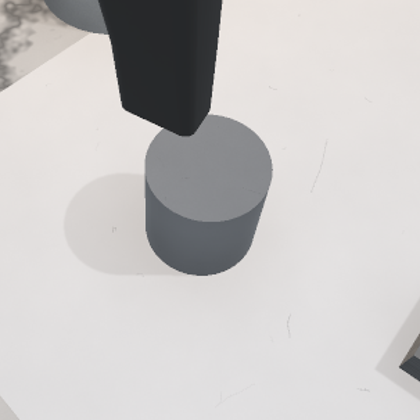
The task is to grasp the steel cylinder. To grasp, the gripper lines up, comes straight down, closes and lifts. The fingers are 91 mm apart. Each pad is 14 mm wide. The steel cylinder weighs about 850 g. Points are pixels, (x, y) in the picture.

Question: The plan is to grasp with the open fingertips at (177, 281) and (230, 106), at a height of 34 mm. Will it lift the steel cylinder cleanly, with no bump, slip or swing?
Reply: Yes.
